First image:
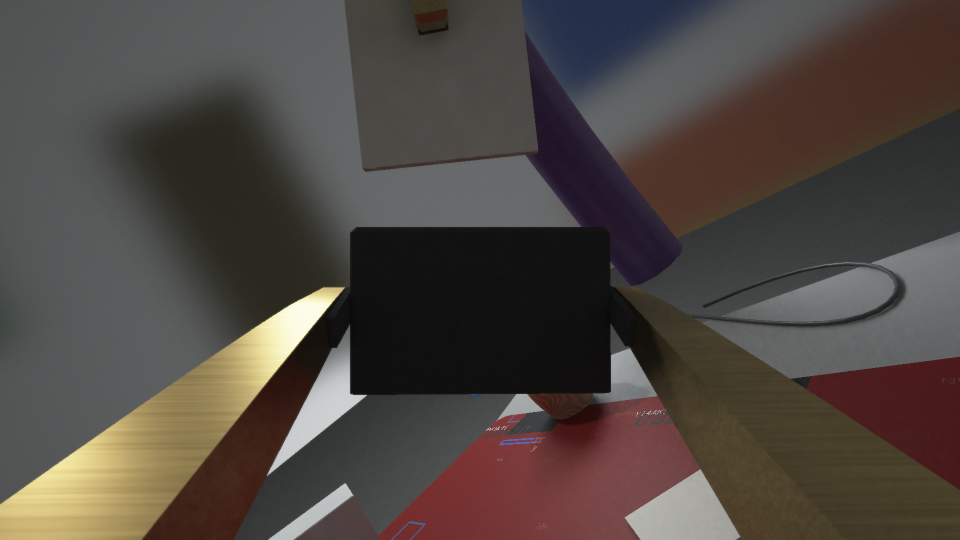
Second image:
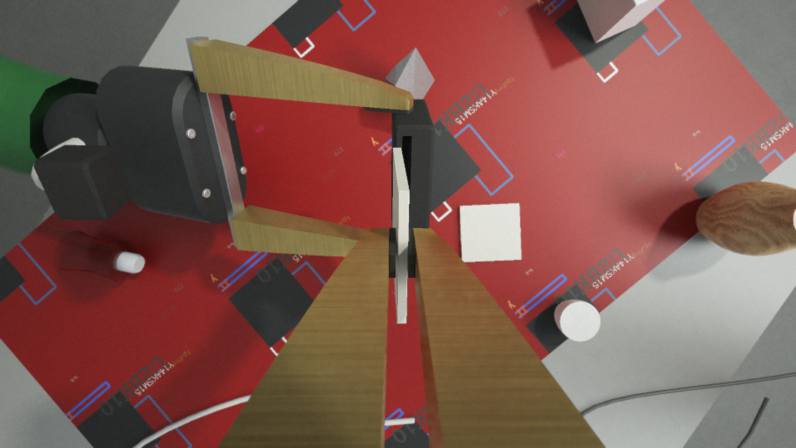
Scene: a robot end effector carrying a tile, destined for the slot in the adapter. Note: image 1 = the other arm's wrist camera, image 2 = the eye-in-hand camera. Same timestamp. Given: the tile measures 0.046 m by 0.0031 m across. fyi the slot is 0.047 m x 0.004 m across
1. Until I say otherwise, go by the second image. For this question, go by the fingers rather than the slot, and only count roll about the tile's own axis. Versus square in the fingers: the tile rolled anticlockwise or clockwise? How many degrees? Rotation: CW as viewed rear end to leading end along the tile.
0°
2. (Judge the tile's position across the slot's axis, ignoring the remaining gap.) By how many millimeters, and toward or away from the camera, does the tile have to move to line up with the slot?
1.4 mm away from the camera.
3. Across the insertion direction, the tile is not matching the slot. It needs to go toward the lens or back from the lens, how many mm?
Back from the lens, 1.4 mm.
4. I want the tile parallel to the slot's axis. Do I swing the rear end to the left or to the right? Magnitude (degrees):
1° left
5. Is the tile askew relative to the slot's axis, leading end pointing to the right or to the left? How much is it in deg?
1° left
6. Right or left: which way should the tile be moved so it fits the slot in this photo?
right
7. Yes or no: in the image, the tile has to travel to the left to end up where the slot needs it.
No
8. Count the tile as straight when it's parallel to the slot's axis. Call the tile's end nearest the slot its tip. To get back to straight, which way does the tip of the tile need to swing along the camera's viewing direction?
Toward the camera
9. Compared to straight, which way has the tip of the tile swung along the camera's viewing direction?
Away from the camera
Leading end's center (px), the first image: (451, 161)
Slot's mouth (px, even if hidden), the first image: (455, 228)
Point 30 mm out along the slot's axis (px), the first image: (455, 118)
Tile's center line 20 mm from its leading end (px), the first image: (442, 86)
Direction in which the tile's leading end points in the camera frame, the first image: [0.11, 0.99, -0.02]
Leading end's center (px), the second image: (396, 203)
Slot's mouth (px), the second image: (406, 186)
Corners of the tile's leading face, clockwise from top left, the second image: (393, 147), (400, 147), (399, 252), (392, 252)
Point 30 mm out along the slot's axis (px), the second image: (409, 221)
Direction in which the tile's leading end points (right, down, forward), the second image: [-0.05, -0.43, 0.90]
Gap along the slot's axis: 17.2 mm
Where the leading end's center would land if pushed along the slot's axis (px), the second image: (395, 184)
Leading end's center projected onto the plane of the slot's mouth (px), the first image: (451, 226)
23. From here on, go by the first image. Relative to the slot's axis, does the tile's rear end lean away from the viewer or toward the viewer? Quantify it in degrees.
1° away
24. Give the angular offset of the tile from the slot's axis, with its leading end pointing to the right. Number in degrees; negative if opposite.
6
